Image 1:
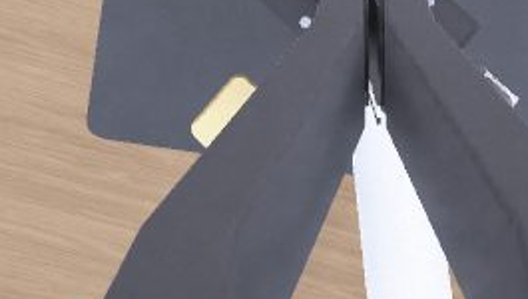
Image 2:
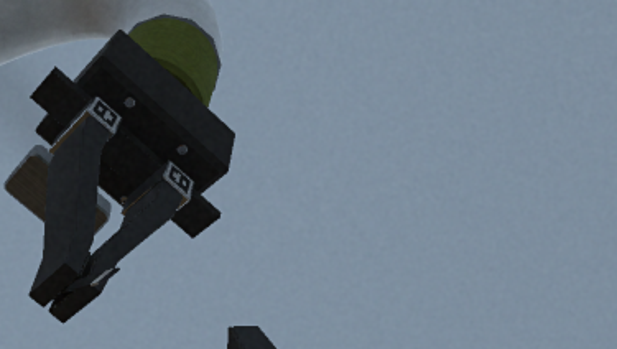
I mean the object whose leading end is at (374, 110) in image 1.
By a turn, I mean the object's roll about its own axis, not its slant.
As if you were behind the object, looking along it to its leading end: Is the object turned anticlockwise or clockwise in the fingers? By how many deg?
anticlockwise, 15.1 degrees

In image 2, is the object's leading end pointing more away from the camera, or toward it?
toward
